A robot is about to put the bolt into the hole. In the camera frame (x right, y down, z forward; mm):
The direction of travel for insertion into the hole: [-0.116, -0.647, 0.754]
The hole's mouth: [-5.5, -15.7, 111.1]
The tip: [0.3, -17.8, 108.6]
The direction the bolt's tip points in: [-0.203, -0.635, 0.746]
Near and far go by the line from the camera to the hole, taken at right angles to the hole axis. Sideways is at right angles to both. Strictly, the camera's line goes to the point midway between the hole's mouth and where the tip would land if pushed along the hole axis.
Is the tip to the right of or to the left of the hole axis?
right

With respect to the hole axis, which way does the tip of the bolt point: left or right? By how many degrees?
left, 5 degrees

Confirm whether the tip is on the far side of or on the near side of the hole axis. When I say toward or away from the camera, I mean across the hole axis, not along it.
near side
